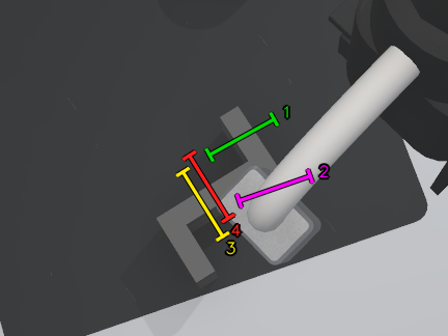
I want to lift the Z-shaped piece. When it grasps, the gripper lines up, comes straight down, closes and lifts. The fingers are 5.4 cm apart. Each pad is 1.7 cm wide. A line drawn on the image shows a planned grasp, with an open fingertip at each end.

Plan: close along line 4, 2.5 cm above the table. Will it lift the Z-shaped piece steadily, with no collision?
Yes.
